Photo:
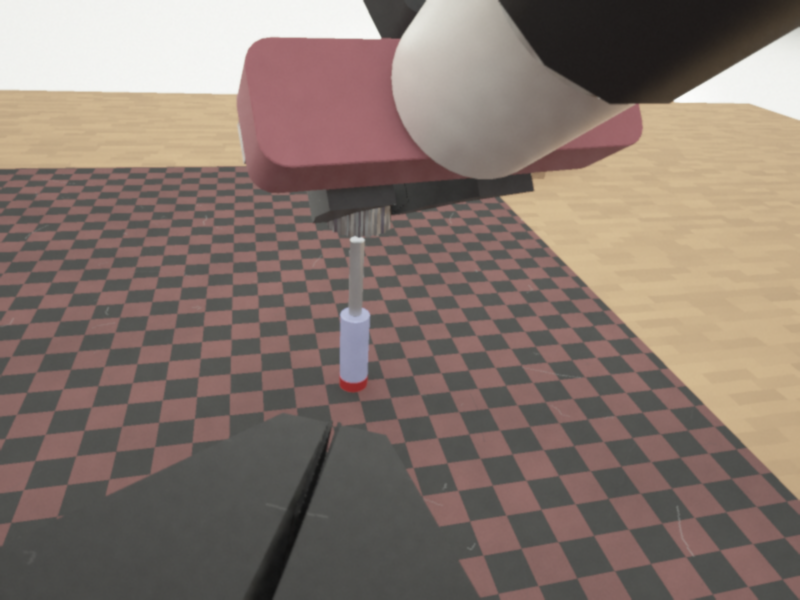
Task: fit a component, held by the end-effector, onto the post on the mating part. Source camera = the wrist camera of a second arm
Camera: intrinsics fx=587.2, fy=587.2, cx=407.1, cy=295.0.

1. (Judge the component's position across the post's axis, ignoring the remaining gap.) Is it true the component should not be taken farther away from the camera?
No

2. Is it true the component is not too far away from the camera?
Yes

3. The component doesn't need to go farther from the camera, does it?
Yes, it does.
